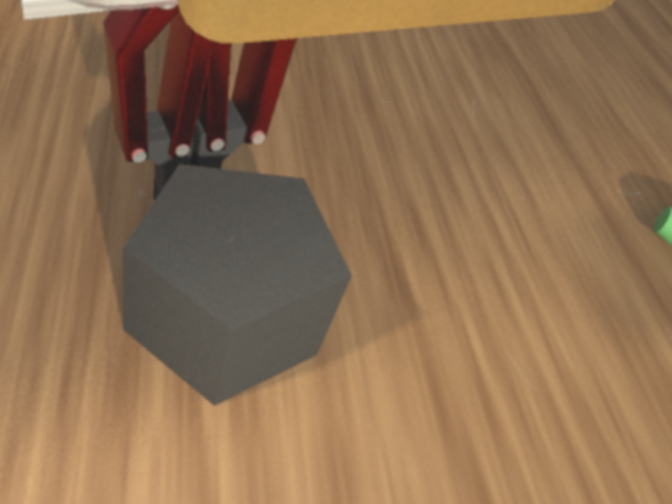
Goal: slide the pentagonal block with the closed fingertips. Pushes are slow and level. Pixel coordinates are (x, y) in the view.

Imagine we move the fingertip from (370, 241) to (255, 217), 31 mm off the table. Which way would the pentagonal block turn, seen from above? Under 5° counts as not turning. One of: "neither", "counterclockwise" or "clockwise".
counterclockwise
